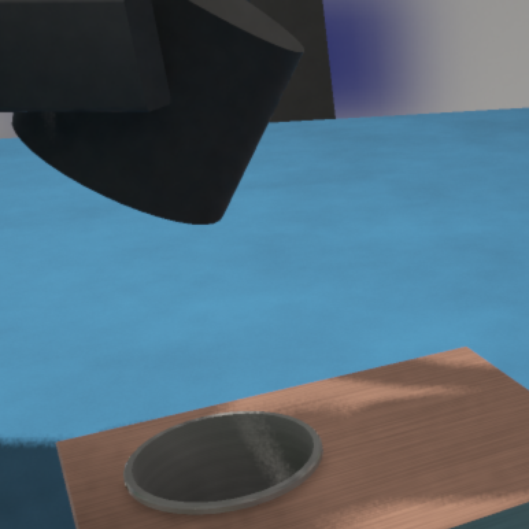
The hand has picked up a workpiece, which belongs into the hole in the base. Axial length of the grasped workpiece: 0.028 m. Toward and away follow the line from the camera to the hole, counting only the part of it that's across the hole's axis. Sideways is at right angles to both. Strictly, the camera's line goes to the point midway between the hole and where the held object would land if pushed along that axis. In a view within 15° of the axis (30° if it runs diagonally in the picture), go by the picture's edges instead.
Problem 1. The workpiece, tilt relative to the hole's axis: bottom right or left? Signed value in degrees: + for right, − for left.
-30
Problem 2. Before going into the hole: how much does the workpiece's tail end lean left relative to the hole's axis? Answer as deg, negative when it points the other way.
-30
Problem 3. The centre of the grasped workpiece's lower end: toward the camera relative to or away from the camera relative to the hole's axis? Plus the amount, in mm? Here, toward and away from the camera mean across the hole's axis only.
away, 2.5 mm
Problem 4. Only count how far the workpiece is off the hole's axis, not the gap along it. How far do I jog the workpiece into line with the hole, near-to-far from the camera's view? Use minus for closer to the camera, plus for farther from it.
-2.5 mm
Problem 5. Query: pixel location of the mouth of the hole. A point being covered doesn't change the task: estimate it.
[224, 453]
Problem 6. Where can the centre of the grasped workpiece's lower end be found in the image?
[125, 168]
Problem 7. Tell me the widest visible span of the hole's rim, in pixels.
183 px
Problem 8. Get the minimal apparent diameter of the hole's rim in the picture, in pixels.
84 px
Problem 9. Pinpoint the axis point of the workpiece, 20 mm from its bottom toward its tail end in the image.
[167, 38]
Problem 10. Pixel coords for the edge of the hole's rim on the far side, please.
[214, 416]
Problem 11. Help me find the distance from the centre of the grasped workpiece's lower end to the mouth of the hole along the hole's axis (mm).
50.6 mm
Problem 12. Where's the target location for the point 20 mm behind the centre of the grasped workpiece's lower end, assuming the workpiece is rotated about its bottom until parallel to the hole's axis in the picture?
[86, 15]
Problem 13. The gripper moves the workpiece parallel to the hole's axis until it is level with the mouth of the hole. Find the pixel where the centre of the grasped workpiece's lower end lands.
[197, 452]
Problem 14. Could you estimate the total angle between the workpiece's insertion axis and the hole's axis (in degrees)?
32 deg
